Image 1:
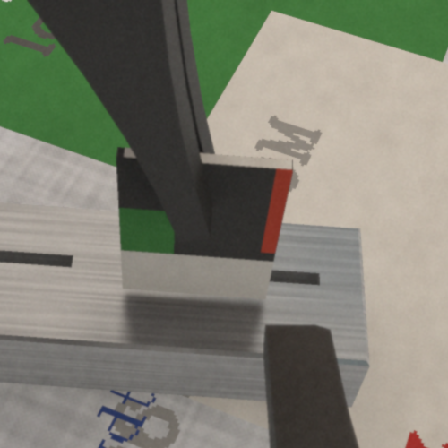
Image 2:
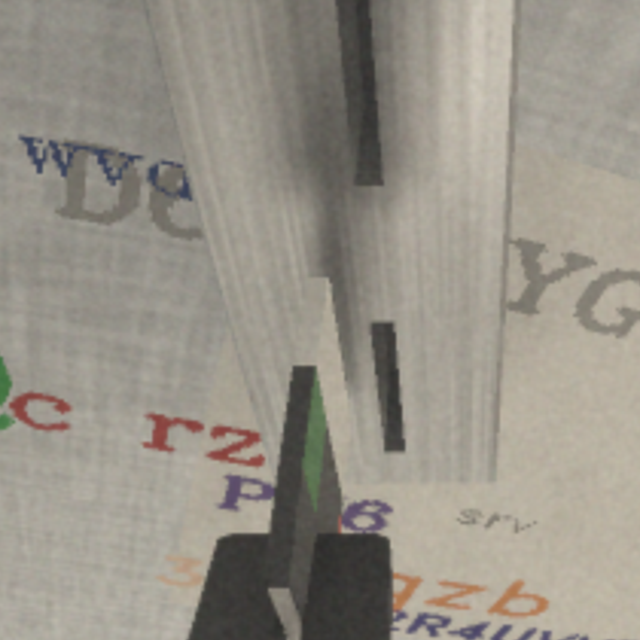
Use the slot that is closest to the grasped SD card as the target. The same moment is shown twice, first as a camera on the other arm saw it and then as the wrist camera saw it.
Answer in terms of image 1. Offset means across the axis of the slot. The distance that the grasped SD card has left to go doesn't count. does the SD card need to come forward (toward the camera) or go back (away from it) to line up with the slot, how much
back, 6.0 mm
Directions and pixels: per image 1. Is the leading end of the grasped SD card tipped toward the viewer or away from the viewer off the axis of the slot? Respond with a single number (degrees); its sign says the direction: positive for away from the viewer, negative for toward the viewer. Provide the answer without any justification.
+1.3
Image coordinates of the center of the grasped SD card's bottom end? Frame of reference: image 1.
[194, 289]
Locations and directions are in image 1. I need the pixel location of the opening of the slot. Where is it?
[249, 274]
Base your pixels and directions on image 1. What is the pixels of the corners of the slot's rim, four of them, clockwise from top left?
[179, 263], [319, 273], [319, 285], [178, 275]
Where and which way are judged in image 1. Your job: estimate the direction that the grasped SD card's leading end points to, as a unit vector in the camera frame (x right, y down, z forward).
[-0.05, 0.52, 0.85]
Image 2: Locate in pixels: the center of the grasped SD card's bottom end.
[331, 354]
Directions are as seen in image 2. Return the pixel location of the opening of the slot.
[389, 393]
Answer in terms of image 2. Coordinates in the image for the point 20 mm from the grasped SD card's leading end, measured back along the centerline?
[311, 522]
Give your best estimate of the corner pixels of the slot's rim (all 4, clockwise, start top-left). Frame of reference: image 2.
[369, 322], [394, 321], [405, 452], [384, 452]
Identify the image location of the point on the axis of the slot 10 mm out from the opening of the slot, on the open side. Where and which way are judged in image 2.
[385, 467]
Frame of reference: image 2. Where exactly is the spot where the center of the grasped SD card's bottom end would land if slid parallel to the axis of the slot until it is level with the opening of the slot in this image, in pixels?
[332, 340]
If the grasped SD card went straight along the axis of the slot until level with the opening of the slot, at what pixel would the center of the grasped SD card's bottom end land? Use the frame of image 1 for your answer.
[193, 295]
